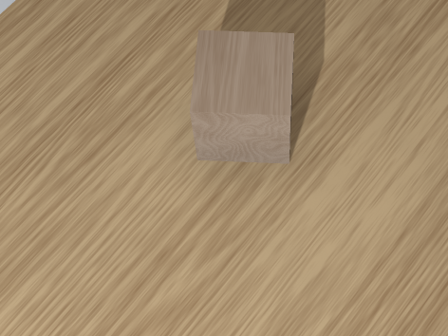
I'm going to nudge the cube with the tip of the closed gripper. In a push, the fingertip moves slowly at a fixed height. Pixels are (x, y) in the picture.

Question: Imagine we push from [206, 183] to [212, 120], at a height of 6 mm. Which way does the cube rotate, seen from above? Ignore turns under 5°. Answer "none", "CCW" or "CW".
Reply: CW
